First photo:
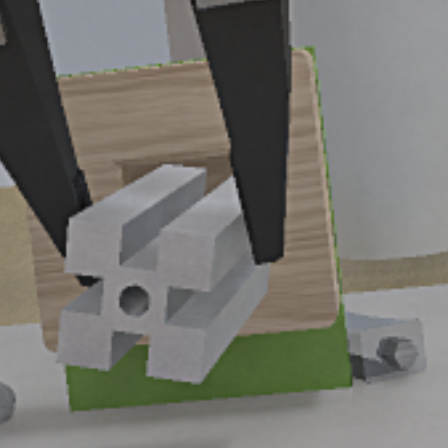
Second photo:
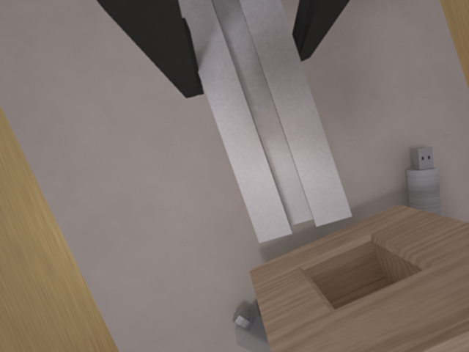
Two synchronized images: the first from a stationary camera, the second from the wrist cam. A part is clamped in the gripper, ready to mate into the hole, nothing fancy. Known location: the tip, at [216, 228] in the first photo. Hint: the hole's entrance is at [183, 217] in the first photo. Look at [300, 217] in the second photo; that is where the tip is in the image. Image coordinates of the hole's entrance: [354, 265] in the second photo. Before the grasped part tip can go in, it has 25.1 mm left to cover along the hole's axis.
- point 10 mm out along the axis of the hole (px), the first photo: [178, 222]
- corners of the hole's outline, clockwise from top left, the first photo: [119, 167], [233, 154], [246, 269], [133, 280]
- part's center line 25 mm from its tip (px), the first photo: [199, 242]
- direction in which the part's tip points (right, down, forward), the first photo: [0.21, -0.11, 0.97]
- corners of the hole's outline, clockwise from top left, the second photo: [302, 265], [369, 236], [423, 265], [333, 305]
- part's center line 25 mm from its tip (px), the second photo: [278, 153]
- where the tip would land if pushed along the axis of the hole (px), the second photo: [324, 277]
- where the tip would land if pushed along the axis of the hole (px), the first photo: [225, 216]

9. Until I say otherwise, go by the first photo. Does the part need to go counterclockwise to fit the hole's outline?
Yes

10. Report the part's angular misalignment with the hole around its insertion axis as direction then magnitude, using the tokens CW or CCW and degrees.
CW 13

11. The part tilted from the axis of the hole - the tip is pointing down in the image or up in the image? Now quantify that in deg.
1° up

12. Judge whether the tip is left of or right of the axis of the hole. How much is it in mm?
11.8 mm right

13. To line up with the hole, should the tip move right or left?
left

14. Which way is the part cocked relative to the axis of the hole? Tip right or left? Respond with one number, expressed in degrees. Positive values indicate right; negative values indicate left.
3

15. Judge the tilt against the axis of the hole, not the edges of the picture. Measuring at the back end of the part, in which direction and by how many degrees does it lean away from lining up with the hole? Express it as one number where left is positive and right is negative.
+3°

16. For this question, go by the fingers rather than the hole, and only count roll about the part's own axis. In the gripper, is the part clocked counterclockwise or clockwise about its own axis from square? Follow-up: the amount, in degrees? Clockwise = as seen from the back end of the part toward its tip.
16° clockwise

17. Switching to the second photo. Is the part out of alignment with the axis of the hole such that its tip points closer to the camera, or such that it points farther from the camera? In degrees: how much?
2° closer

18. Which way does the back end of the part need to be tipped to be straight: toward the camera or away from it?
The back end needs to be tipped toward the camera.
